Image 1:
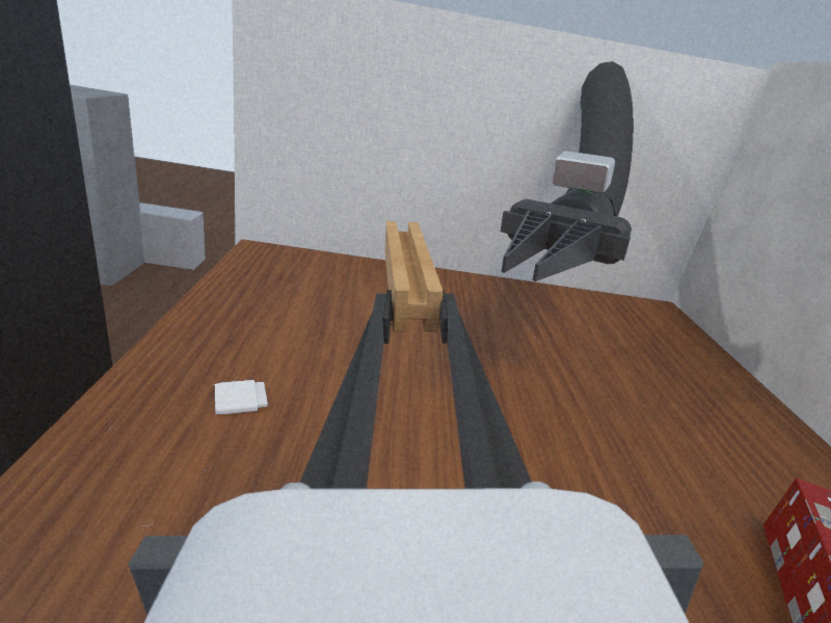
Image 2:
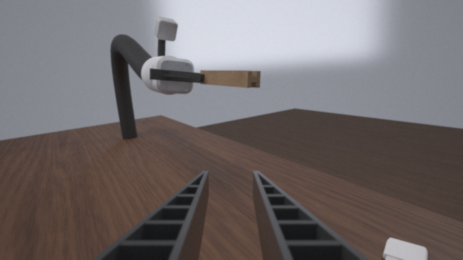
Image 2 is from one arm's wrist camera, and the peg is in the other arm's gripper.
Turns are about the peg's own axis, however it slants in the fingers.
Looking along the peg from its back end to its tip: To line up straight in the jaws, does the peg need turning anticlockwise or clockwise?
anticlockwise

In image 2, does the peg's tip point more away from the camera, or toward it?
toward
